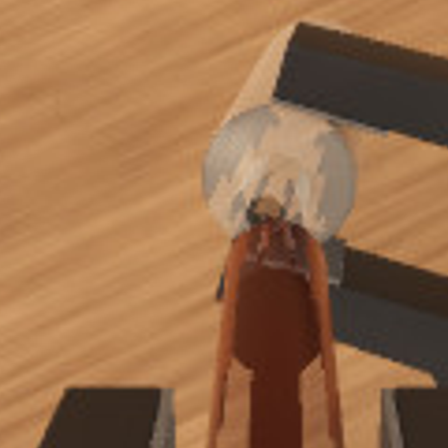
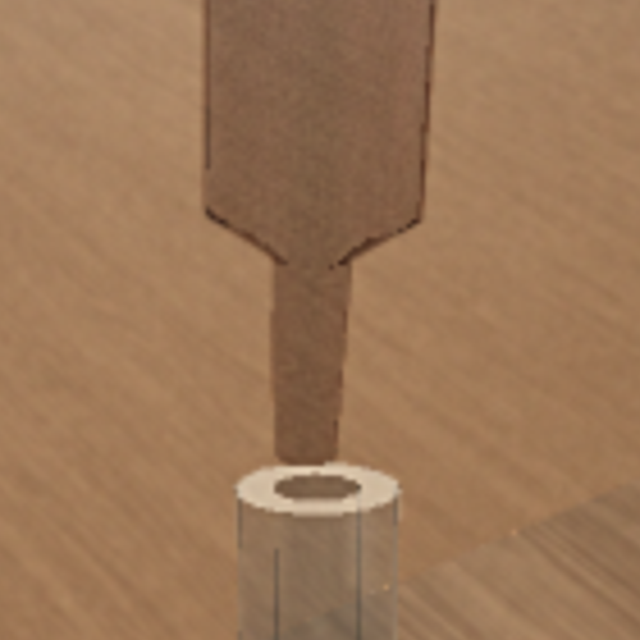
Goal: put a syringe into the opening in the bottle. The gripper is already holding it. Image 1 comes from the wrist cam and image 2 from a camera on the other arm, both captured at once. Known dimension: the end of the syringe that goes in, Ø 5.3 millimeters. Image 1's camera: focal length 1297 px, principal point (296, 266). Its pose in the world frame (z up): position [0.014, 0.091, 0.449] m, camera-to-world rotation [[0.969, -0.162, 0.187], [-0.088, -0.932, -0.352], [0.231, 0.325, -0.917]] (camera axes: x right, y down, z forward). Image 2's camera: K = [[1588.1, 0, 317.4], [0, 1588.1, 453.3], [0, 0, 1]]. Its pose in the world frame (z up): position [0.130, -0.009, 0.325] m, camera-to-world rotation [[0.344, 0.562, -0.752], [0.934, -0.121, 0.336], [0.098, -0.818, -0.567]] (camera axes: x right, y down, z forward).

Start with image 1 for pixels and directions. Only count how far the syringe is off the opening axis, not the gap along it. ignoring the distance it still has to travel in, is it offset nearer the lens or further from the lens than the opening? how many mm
further from the lens, 1 mm
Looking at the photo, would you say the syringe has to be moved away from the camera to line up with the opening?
No
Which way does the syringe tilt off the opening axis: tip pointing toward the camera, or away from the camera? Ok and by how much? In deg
away, 2°
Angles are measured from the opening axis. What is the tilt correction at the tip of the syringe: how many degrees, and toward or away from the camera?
2° toward the camera
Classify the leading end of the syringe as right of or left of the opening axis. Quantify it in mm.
right, 2 mm
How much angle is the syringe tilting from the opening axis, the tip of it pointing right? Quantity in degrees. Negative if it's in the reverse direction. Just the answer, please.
-6
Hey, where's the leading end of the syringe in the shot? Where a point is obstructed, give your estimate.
(276, 230)
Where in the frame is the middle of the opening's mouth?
(266, 214)
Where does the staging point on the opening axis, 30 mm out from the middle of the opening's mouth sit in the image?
(240, 283)
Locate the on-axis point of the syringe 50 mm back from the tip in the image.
(275, 364)
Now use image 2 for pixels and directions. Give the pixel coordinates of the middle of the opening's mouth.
(317, 487)
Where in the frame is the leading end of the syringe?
(305, 455)
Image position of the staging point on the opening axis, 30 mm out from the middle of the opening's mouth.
(316, 44)
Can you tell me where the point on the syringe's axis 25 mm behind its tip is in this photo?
(317, 82)
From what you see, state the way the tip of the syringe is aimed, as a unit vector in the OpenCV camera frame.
[-0.03, 0.92, 0.38]
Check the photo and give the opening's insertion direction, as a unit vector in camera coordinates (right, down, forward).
[0.00, 0.96, 0.29]
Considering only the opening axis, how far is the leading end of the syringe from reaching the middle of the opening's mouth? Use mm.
3 mm
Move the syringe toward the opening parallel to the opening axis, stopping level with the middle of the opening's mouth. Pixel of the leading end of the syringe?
(305, 497)
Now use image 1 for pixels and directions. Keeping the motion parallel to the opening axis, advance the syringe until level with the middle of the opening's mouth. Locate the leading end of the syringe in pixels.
(278, 223)
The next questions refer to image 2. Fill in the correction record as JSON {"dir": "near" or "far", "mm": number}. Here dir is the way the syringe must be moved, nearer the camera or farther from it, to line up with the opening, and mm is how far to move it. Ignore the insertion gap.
{"dir": "far", "mm": 2}
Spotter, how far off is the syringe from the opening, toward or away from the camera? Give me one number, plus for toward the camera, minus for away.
+2 mm
